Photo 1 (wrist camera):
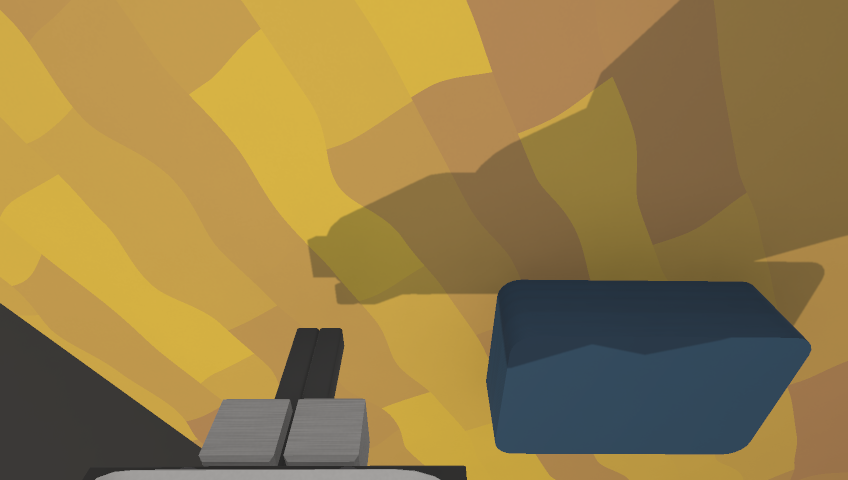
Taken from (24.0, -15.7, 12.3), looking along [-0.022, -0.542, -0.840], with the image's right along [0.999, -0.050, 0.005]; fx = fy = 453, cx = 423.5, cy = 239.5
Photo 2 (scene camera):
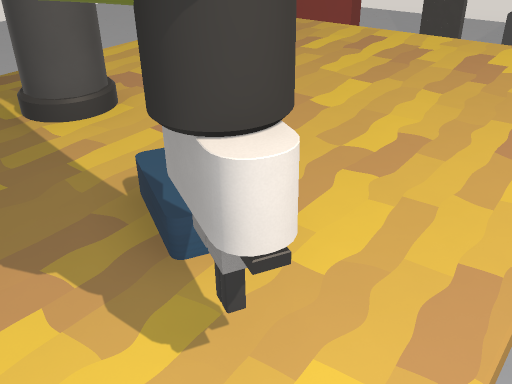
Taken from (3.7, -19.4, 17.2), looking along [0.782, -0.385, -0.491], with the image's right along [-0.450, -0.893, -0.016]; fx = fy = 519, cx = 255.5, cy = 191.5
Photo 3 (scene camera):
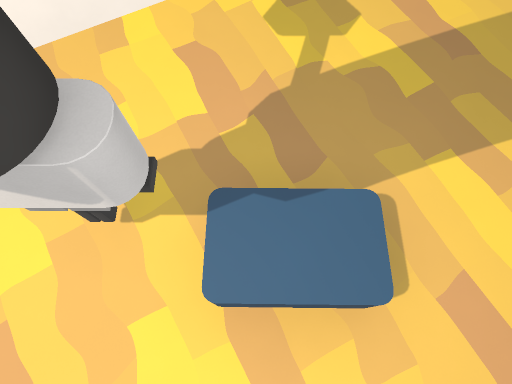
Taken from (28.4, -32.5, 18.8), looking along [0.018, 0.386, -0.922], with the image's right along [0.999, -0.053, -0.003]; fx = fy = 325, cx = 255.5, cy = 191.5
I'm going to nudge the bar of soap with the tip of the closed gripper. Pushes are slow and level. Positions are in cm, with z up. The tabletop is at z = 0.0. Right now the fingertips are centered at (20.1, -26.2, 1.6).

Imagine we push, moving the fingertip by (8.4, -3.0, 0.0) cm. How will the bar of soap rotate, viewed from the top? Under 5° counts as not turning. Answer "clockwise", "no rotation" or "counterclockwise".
counterclockwise

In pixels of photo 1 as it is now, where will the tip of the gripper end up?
(569, 388)

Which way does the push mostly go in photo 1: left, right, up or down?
right

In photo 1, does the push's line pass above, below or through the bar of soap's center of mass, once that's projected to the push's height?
Below it
